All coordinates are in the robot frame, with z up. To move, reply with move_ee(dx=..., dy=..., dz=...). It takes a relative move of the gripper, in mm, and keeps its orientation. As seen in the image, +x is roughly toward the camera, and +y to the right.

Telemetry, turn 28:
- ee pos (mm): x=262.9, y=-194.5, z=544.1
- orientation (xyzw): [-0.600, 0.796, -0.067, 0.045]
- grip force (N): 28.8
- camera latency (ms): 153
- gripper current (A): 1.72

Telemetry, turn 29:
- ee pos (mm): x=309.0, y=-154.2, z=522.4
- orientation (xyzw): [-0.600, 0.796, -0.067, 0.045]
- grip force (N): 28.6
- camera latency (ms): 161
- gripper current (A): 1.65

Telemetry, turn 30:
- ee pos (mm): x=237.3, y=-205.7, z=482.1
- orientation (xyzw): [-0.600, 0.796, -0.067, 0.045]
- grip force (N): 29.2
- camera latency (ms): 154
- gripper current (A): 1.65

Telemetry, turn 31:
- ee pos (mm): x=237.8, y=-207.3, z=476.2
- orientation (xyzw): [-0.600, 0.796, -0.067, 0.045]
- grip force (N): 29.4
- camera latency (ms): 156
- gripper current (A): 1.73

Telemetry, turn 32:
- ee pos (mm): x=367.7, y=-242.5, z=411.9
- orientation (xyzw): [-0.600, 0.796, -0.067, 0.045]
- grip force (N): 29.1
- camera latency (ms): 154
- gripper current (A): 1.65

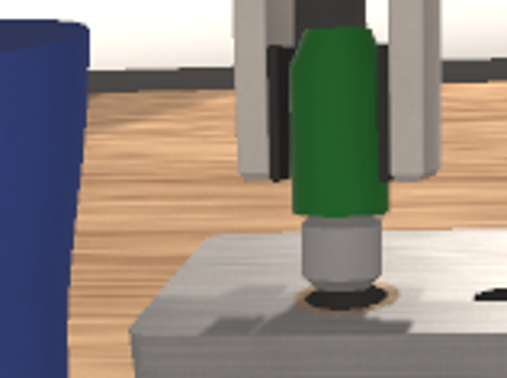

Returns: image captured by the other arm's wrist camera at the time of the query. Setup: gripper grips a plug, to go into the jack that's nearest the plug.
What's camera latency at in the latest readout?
154 ms
